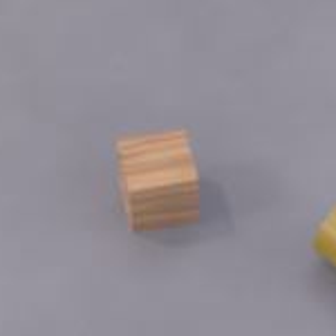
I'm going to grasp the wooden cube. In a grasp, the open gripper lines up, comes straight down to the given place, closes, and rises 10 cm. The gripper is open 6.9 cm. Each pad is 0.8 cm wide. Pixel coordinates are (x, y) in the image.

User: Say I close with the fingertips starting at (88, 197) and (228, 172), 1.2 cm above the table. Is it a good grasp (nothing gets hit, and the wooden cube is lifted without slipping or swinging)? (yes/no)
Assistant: yes
